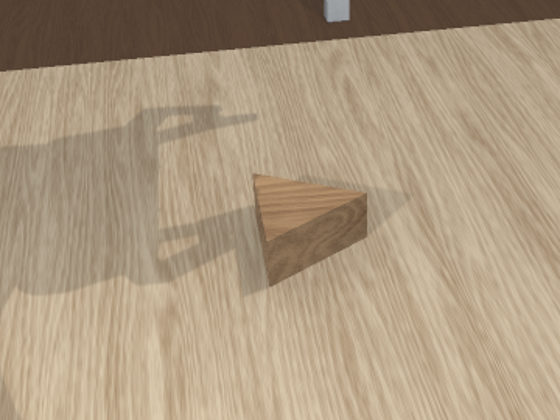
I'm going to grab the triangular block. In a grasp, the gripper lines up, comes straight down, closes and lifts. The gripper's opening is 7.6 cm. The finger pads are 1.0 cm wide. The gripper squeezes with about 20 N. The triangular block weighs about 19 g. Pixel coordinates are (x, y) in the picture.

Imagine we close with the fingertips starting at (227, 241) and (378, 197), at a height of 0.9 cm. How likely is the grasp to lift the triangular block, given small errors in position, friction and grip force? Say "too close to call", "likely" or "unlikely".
too close to call
